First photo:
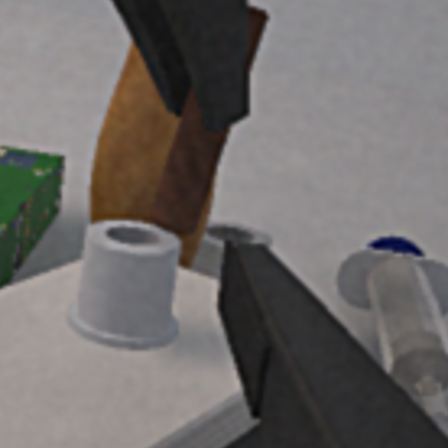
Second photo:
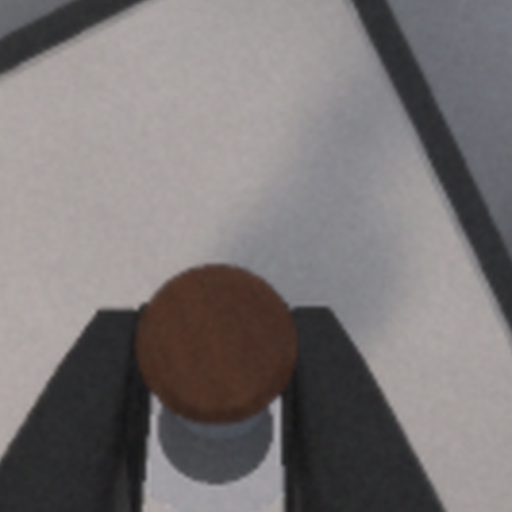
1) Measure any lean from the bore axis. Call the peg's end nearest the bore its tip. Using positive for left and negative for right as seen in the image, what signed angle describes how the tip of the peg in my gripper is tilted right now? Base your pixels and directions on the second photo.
2°
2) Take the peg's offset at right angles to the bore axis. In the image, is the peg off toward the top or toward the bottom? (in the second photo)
Top
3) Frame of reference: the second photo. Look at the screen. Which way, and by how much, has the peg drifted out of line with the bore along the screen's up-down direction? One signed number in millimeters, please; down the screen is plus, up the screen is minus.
-9 mm
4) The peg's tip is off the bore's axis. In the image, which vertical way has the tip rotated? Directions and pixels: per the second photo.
Down
